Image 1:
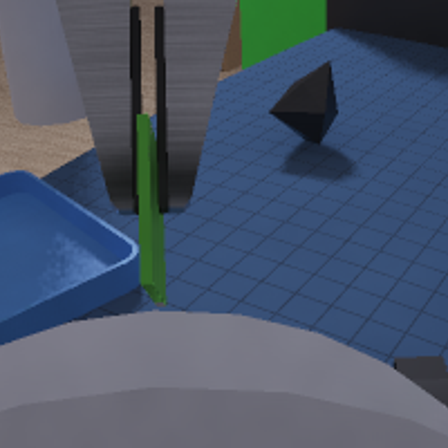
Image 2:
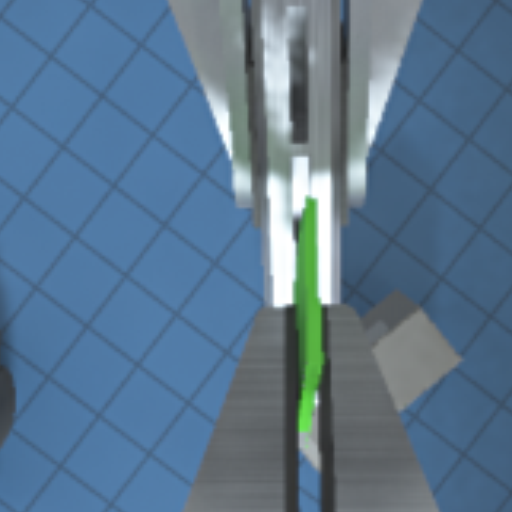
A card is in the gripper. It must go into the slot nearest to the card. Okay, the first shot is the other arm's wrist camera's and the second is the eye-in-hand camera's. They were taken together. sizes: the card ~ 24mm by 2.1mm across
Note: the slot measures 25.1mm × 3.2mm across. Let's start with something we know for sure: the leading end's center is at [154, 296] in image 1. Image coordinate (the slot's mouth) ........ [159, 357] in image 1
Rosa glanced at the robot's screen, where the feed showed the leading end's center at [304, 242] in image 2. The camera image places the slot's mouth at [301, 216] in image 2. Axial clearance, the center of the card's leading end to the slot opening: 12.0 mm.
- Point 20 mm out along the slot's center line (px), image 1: [155, 253]
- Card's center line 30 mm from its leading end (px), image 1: [150, 147]
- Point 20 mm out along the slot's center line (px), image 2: [303, 282]
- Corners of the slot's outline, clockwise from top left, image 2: [291, 156], [309, 155], [311, 271], [294, 271]
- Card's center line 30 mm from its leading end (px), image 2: [306, 397]
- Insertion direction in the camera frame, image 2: [0.01, -0.52, 0.85]
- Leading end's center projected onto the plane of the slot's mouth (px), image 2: [303, 204]
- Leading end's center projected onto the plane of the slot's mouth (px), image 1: [157, 359]

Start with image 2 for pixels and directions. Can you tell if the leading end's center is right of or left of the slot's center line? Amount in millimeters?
0 mm

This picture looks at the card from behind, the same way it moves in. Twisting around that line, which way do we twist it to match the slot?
Counterclockwise.

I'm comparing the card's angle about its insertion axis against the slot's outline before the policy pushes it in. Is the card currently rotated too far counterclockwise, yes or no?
No.

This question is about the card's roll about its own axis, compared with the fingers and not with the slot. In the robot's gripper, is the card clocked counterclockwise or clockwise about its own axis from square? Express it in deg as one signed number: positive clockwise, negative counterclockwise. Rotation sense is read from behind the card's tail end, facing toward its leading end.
+6

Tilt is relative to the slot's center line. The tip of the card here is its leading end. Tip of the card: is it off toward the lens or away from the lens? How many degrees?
Toward the lens, 15°

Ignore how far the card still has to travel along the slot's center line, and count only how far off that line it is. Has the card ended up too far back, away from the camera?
No

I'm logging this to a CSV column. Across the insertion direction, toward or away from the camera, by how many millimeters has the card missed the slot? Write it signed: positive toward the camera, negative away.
2
